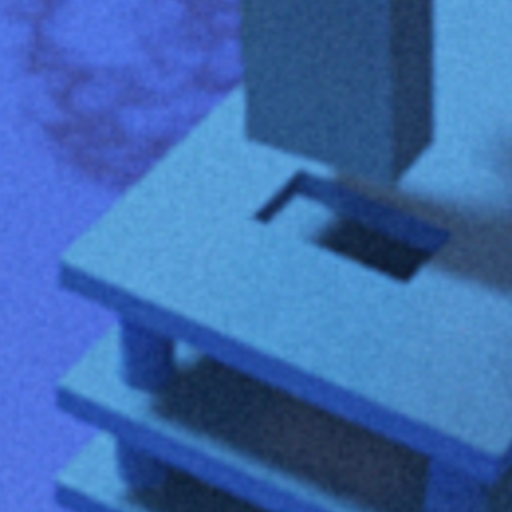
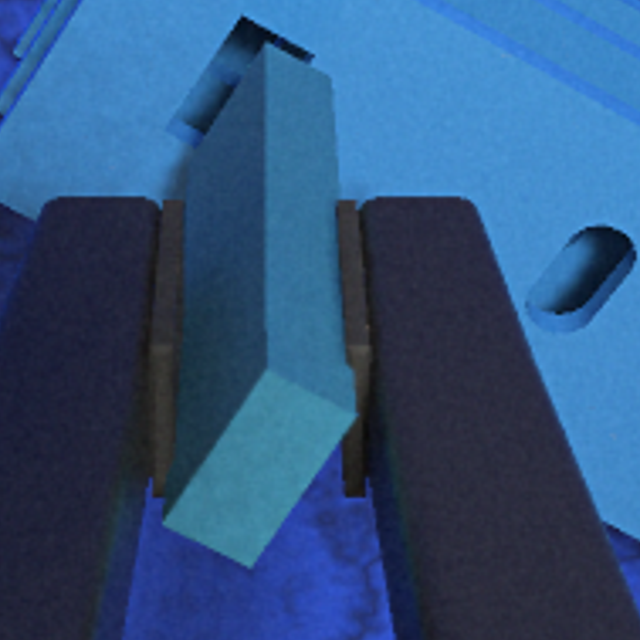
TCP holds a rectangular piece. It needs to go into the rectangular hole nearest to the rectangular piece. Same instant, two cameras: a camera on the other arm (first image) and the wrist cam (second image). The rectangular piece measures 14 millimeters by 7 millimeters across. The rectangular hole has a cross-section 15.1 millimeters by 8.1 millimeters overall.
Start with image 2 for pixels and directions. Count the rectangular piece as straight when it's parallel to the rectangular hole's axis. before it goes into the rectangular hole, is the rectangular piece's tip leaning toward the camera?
no
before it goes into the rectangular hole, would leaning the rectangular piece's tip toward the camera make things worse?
no
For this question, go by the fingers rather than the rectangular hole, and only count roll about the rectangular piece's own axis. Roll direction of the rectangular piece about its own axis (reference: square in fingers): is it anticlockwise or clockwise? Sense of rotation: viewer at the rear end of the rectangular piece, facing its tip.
Clockwise
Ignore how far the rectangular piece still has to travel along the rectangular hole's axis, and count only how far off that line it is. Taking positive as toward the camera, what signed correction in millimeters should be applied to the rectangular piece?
-1.8 mm
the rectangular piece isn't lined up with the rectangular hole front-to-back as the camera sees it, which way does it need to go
back, away from the camera
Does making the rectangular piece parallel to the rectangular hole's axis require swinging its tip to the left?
No
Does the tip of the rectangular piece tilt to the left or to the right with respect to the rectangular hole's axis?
Left
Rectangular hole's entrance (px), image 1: (352, 225)
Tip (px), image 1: (340, 141)
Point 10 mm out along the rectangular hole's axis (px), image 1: (360, 130)
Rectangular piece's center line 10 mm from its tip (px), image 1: (337, 38)
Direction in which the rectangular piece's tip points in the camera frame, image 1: [0.08, 0.77, 0.64]
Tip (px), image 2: (259, 119)
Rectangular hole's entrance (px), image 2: (238, 93)
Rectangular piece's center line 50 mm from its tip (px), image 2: (258, 455)
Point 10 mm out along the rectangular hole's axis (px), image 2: (229, 151)
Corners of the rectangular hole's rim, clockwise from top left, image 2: (241, 14), (315, 55), (235, 169), (163, 130)
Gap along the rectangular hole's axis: 6.8 mm
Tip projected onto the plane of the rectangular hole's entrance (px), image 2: (265, 81)
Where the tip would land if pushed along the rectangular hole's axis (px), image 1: (334, 205)
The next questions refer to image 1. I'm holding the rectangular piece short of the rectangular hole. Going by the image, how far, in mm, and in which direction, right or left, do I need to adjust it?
1.6 mm, right
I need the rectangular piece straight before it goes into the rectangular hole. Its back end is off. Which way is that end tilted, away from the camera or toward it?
Away from the camera.
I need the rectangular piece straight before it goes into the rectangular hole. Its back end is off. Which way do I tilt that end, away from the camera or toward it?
Toward the camera.
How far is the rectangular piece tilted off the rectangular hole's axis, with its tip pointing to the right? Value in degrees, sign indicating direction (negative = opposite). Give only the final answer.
+5
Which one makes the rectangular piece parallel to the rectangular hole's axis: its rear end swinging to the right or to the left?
Right
